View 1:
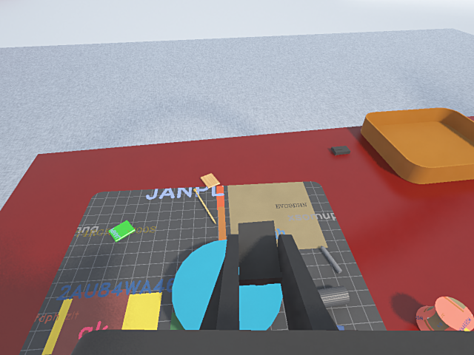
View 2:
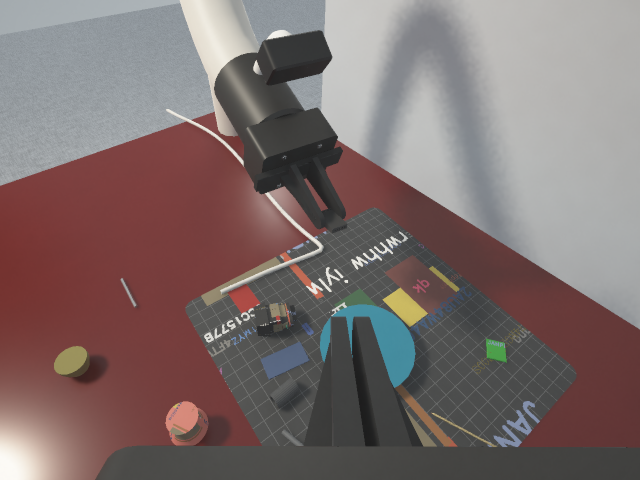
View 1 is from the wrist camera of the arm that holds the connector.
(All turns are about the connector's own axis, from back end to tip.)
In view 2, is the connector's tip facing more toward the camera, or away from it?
Toward
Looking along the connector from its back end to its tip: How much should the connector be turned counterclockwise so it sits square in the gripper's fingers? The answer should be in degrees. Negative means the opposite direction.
-7
